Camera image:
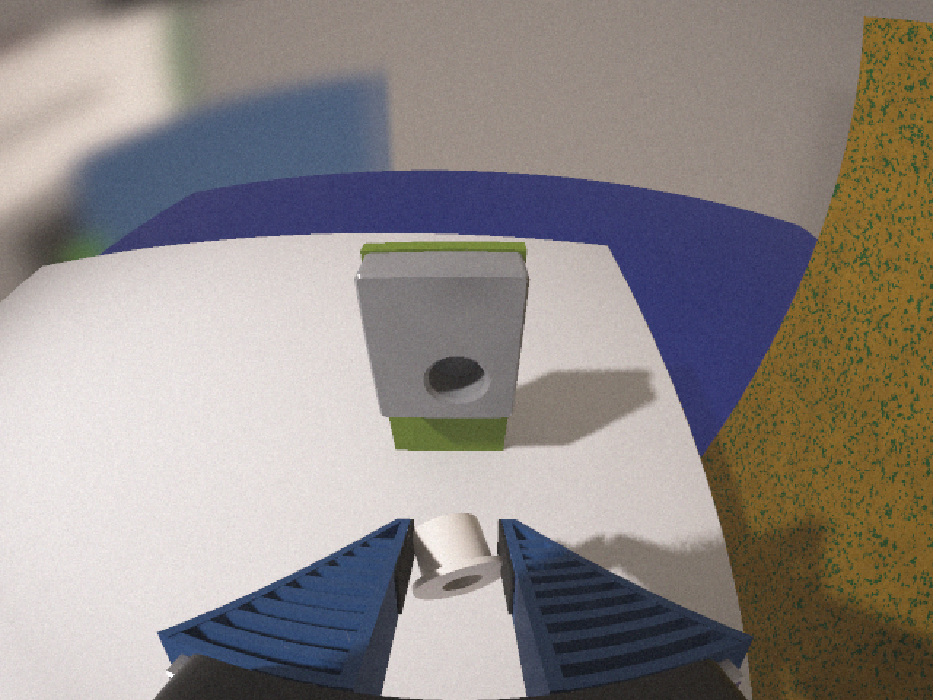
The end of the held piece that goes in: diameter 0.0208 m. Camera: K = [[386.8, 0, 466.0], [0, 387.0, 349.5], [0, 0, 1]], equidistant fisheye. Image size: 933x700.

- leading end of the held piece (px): [444, 530]
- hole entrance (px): [456, 381]
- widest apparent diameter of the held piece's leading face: 69 px
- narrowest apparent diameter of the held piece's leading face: 27 px
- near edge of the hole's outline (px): [457, 360]
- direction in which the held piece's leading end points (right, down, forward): [-0.31, -0.61, 0.73]
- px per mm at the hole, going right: 2.4
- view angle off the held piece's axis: 67°
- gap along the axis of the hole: 67 mm
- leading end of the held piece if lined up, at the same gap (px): [455, 534]
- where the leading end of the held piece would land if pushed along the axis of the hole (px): [449, 376]

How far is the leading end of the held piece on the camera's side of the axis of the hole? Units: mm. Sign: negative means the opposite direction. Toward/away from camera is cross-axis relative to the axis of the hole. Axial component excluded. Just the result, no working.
3

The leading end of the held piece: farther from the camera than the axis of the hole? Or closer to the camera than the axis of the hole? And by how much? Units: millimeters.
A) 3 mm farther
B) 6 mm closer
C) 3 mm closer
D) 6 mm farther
C

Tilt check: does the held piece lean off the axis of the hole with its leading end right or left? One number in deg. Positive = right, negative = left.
-17

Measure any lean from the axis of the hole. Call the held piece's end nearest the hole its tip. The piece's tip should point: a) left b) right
b
